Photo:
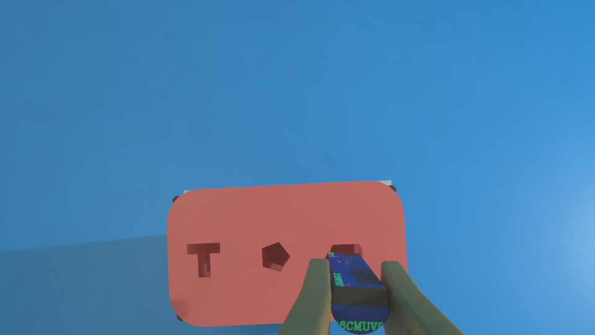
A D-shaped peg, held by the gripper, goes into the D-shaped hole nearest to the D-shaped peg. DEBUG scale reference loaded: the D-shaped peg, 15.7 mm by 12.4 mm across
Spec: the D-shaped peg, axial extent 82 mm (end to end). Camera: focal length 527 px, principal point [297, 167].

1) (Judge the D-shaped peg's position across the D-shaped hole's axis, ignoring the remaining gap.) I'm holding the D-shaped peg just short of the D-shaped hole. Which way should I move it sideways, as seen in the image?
Right.
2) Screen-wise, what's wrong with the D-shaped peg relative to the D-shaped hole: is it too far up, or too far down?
It's too far up on the screen.
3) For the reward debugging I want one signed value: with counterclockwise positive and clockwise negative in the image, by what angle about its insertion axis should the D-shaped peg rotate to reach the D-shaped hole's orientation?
5°
